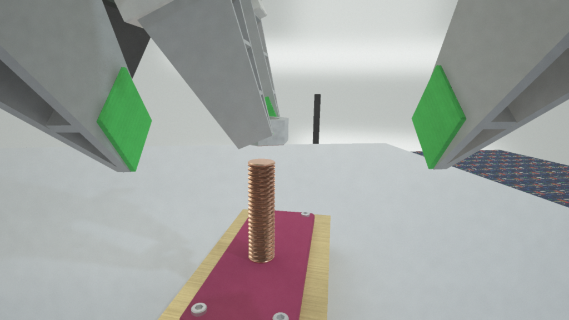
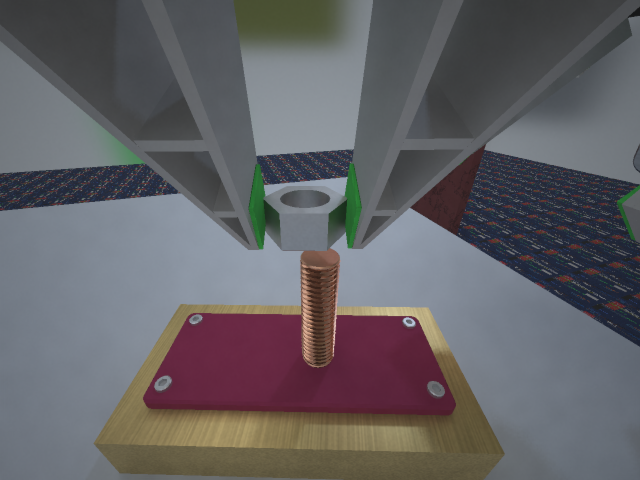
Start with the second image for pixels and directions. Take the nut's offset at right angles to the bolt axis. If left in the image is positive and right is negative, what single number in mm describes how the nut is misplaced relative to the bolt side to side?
+4.2 mm

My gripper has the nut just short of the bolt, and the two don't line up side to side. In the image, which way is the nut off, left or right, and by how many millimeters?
Left, 4.2 mm

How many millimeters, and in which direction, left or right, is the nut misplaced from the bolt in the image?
4.2 mm, left
